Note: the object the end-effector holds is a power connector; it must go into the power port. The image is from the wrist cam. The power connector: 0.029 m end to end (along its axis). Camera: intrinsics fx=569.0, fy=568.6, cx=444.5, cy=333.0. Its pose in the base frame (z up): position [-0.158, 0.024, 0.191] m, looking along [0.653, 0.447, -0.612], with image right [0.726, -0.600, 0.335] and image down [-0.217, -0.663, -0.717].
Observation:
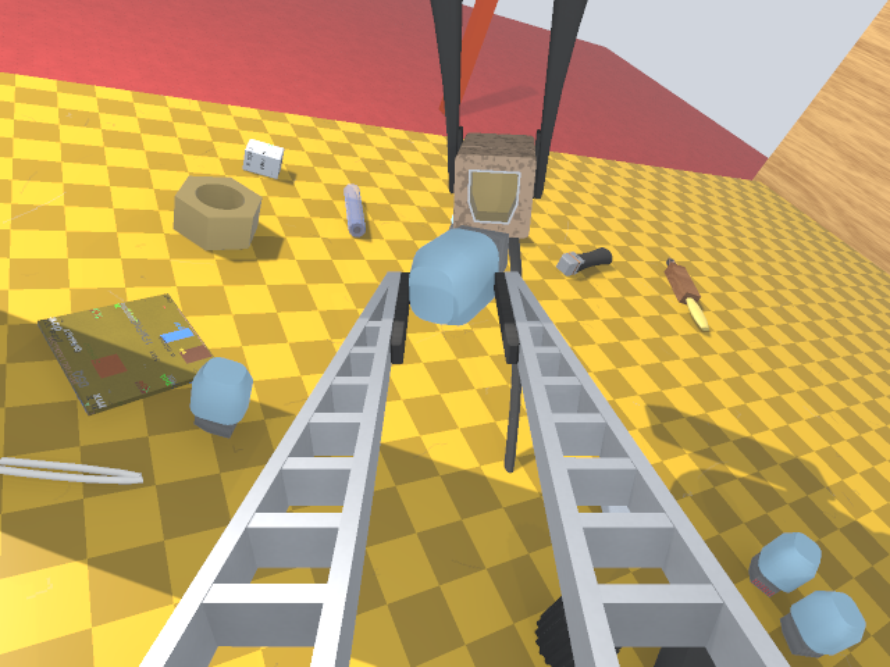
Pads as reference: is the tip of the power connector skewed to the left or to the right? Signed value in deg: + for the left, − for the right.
-29

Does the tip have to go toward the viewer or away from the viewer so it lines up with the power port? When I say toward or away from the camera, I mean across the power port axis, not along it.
toward

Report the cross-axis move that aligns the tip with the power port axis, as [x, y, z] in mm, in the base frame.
[-0.7, 2.2, 7.3]

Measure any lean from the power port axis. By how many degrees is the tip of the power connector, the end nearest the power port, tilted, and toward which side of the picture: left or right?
22° to the right

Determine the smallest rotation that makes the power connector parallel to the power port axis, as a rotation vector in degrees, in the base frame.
[-3, 7, 20]

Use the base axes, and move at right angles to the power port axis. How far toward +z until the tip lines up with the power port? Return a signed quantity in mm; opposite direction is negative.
+7

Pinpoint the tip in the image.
[484, 254]

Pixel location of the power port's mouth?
[493, 197]

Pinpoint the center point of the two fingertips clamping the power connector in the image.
[452, 280]

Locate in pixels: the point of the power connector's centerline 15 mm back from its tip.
[458, 274]

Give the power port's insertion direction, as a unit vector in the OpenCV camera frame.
[0.12, -0.50, 0.86]

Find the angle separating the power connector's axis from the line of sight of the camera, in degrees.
32

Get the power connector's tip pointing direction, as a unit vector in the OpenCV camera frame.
[0.48, -0.43, 0.76]

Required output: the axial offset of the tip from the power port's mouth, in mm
27

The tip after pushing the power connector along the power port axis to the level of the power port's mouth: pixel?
[489, 221]

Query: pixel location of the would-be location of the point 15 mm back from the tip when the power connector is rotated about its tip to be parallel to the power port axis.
[480, 278]

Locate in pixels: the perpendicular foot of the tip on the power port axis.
[488, 227]
